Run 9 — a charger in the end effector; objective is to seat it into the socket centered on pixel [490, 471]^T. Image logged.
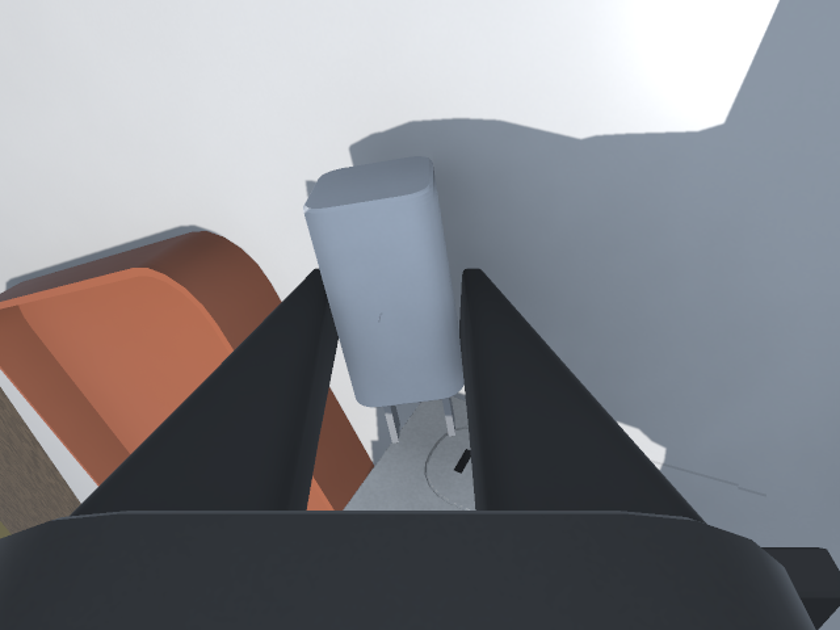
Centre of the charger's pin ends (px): (424, 431)
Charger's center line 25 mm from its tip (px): (404, 338)
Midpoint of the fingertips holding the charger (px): (398, 302)
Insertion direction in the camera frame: [0.00, 0.79, 0.62]
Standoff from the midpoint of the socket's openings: 3.5 mm
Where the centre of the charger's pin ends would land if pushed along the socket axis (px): (424, 441)

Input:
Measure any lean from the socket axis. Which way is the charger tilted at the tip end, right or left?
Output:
Right

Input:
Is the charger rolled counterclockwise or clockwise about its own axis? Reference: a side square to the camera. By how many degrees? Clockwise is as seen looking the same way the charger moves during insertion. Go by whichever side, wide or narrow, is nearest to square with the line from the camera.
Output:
8° clockwise

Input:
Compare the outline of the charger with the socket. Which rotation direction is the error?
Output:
Counterclockwise

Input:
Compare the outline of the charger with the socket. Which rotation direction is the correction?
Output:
Clockwise

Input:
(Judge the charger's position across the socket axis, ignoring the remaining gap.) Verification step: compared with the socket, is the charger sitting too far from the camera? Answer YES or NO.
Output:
YES

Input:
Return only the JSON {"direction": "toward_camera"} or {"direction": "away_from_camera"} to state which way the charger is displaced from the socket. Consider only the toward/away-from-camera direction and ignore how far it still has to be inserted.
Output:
{"direction": "away_from_camera"}

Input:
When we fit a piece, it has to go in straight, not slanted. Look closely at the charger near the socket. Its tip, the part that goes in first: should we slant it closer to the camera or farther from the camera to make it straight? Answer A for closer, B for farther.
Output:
B

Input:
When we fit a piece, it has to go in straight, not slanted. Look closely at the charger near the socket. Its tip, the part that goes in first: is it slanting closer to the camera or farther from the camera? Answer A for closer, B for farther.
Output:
A
